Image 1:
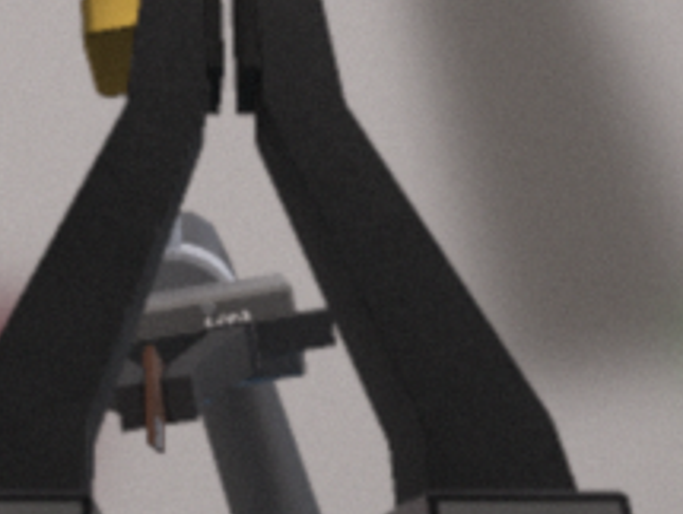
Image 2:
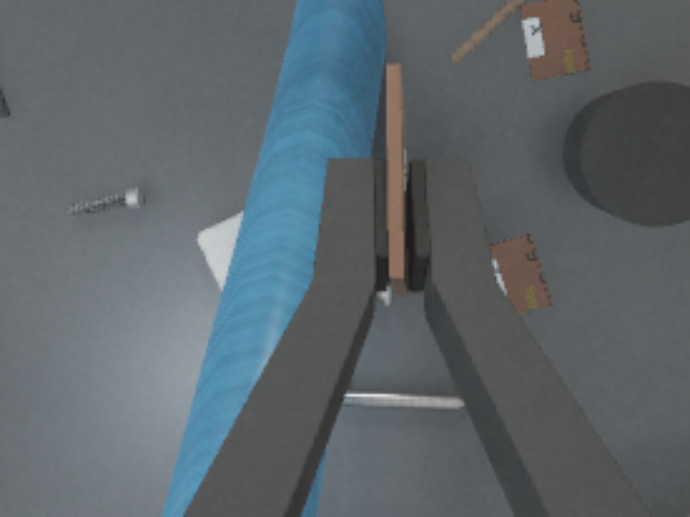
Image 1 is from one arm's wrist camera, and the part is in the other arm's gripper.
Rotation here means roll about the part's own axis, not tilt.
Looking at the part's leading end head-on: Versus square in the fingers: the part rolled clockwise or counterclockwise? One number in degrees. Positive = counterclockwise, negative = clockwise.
-6
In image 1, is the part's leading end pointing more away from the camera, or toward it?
toward
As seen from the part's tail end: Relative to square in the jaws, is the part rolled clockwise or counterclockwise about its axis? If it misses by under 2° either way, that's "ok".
counterclockwise
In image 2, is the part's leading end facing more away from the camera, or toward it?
away
